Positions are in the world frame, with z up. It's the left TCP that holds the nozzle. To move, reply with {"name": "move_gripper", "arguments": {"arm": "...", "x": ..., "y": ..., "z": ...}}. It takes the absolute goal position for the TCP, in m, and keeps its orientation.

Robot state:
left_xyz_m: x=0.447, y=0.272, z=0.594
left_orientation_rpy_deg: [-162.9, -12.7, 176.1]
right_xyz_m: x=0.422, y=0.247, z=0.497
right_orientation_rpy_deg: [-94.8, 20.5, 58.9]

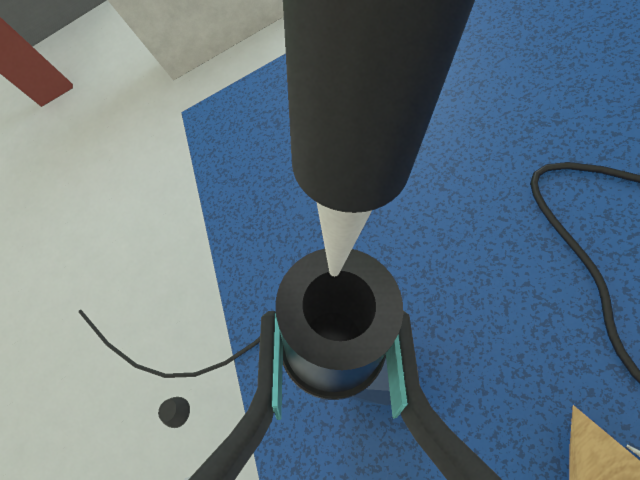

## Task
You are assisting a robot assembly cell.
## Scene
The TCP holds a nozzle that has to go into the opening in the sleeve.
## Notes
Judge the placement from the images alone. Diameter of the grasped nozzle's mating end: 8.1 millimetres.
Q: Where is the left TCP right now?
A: x=0.447, y=0.272, z=0.594
